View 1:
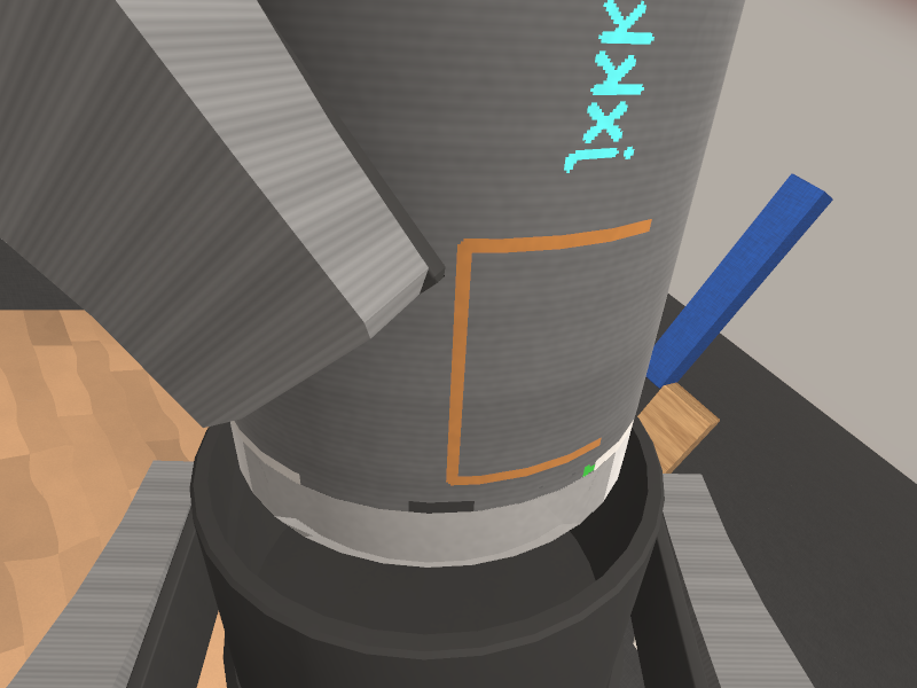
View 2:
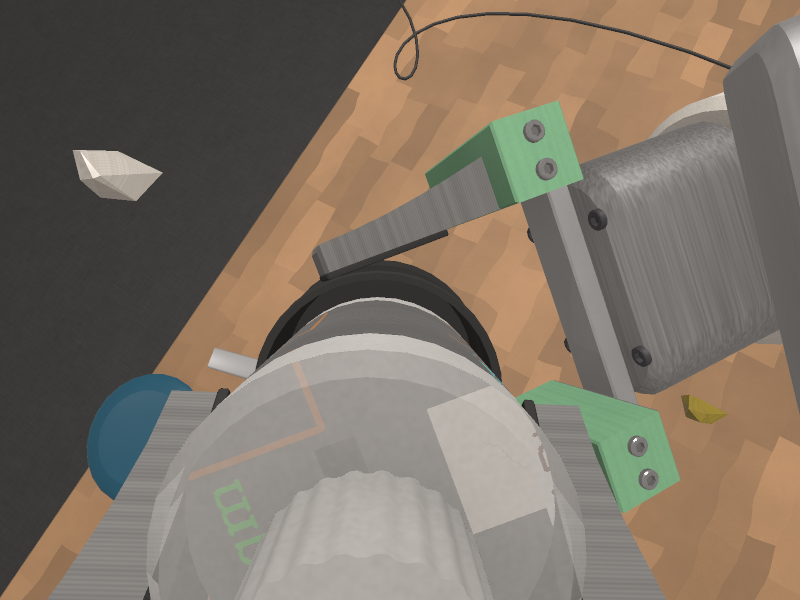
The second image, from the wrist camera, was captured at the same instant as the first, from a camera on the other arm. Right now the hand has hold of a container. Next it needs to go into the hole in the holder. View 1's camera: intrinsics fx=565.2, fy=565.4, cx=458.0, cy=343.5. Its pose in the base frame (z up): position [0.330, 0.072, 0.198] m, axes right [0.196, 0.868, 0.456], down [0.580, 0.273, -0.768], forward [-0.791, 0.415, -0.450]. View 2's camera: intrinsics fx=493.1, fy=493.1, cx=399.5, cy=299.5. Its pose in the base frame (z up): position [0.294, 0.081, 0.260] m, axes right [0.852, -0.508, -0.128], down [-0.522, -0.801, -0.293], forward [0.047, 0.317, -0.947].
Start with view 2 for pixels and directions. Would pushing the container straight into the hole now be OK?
Yes. It's lined up and straight, so push it straight in.
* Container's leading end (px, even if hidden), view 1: (433, 421)
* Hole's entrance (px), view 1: (432, 434)
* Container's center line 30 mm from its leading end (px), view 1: (441, 144)
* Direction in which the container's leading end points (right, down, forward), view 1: [-0.05, 0.85, 0.52]
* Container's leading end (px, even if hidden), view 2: (378, 399)
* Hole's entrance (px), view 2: (378, 396)
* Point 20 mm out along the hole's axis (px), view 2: (376, 432)
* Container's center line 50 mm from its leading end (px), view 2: (370, 549)
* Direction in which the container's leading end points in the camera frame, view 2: [-0.03, -0.10, 0.99]
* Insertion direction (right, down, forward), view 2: [-0.03, -0.10, 0.99]
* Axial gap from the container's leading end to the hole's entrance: 1.9 mm
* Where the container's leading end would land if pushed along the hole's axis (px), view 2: (378, 396)
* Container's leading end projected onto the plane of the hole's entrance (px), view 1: (432, 434)
